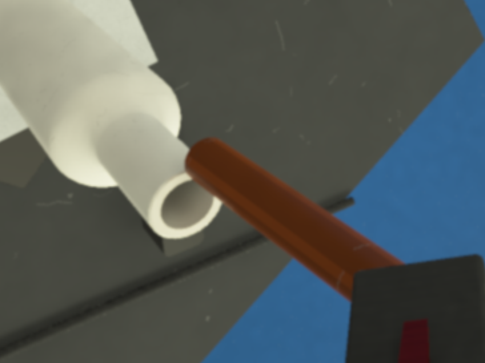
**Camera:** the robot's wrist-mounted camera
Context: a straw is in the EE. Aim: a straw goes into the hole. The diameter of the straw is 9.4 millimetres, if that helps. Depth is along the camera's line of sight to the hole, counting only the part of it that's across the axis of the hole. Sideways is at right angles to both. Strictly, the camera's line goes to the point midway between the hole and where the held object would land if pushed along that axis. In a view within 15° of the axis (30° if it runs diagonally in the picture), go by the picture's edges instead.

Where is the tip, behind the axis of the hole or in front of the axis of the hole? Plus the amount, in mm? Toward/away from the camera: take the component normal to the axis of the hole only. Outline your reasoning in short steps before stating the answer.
Tip at [206, 159], hole at [188, 204]
Gap along the axis ≈ 0.5 mm
Pushed straight in, it lands at [205, 158]
Its miss has a component of 22.8 px toward the viewer
Scale that way ≈ 3.83 px/mm
Offset = 22.8 / 3.83 = 6.0 mm
Answer: in front, 6.0 mm
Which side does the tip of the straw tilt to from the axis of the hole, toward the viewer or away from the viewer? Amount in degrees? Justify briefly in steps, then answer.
If it were straight, the straw would be seen about 37° from end-on
It's seen about 37° from end-on
Its tail end leans 37 - 37 = 0°
Answer: 0°
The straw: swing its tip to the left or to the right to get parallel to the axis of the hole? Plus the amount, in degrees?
right, 4°
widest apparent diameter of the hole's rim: 60 px
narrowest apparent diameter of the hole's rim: 42 px
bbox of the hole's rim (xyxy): [160, 179, 214, 229]
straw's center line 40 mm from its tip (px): [323, 243]
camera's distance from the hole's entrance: 15.6 cm
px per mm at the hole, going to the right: 5.3
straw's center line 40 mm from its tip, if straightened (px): [312, 259]
